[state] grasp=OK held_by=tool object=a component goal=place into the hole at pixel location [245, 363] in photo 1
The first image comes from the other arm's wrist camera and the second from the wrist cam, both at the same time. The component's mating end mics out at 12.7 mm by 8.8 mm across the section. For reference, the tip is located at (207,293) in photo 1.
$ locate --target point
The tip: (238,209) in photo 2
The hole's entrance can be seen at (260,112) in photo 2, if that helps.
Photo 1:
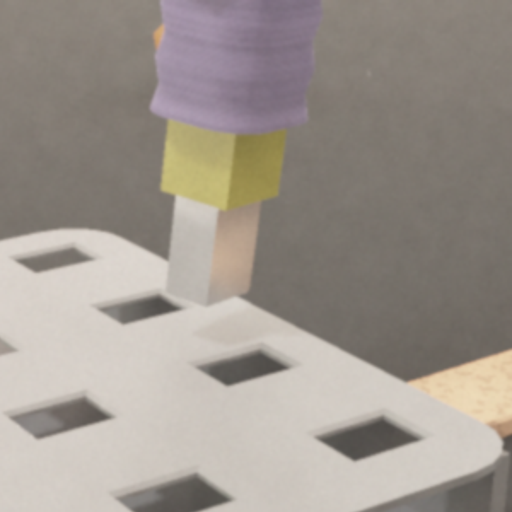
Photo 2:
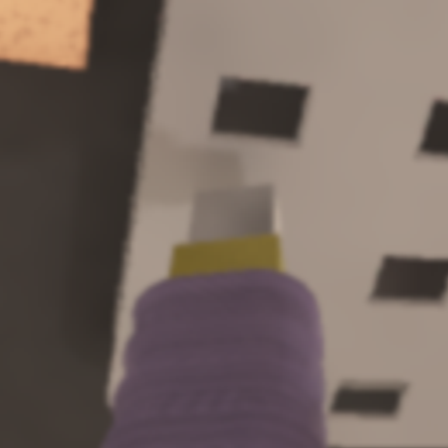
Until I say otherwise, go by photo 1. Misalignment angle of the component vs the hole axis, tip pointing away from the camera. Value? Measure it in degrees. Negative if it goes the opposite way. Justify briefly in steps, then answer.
If it were straight, the component would be seen about 69° from end-on
It's seen about 70° from end-on
Its tail end leans 70 - 69 = 1° further from the camera, so its tip points nearer to the camera
Answer: -1

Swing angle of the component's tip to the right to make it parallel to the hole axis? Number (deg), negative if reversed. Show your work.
Tip at (207,293)
30 mm back along its center line: (228,122)
If it were straight, that would be at (207,122)
The difference has a component of 20.4 px to the right
At about 6.04 px/mm, that's 20.4 / 6.04 = 3.4 mm
Its tail end leans asin(3.4 / 30) = 7° that way, so its tip points to the left
Answer: 7

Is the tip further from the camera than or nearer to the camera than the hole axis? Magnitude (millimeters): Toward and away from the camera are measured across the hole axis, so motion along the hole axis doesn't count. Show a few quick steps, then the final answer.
Photo 1: tip at (207,293), hole at (245,363)
Photo 2: tip at (238,209), hole at (260,112)
Let g be the gap along the axis, d the offset away from photo 1's camera, and s the offset to the right in photo 1
s ≈ -6.6 mm
In photo 1 it looks 12.3 mm out along the axis: 0.92 g + 0.4 d + 0.01 s = 12.3
In photo 2 it looks -5.6 mm across the axis (right is positive): -0.8 d - 0.61 s = -5.6
Solving: g = 8.2 mm, d = 12.0 mm
Answer: 12.0 mm further

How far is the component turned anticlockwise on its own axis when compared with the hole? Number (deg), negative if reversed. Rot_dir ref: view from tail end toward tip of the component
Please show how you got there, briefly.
Across its tip, its midline runs from (188,286) to (226,299)
Matched to the hole, that would run from (194,284) to (221,301)
So it's rolled about 19° anticlockwise
Answer: 19
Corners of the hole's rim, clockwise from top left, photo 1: (192,363), (261,344), (298,364), (228,384)
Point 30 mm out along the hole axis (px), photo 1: (248,192)
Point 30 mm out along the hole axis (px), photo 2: (276,226)
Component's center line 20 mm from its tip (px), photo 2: (232,285)
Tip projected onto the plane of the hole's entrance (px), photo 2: (236,180)
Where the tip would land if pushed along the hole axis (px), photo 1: (207,336)
